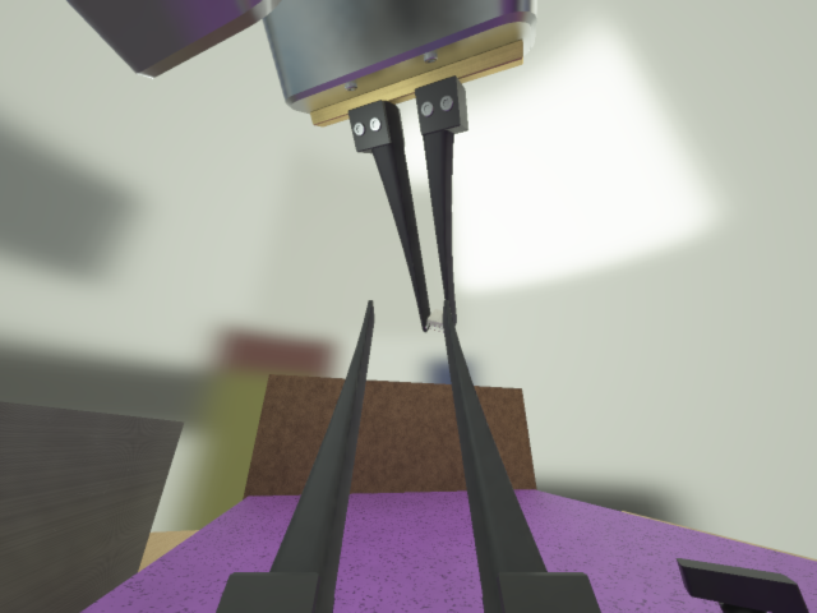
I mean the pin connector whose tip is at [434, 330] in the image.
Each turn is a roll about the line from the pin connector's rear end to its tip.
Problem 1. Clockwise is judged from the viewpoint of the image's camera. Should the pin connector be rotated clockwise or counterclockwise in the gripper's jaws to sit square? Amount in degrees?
14° counterclockwise
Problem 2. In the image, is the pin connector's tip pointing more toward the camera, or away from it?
toward
